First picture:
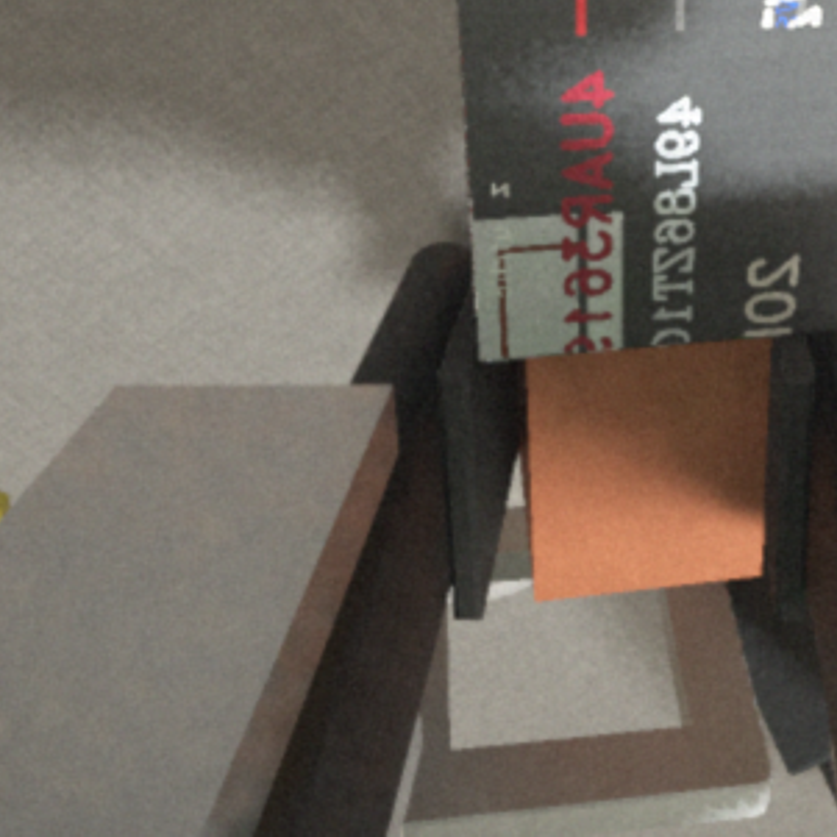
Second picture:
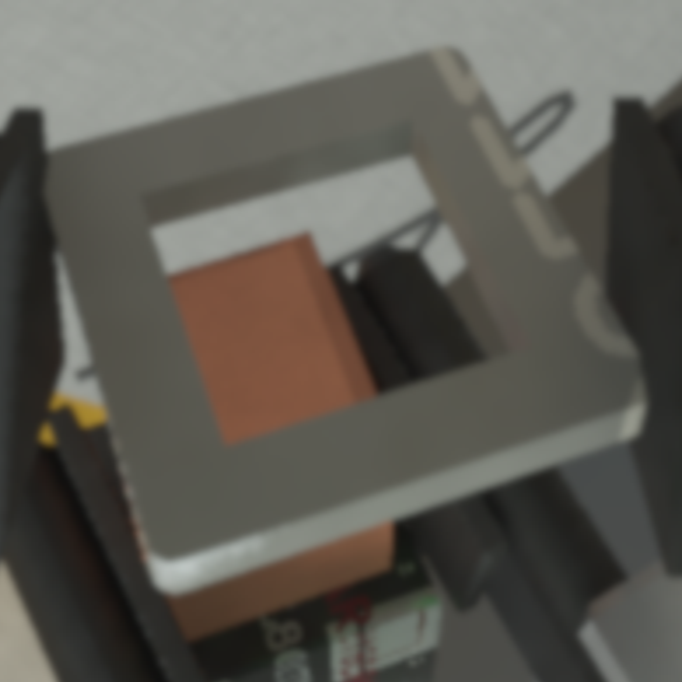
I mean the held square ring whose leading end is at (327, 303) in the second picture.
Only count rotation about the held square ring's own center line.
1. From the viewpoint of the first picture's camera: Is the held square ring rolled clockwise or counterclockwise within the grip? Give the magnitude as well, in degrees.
20° clockwise
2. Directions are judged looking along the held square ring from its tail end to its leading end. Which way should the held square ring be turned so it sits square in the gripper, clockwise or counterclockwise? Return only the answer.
clockwise
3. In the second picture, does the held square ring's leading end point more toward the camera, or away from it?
away
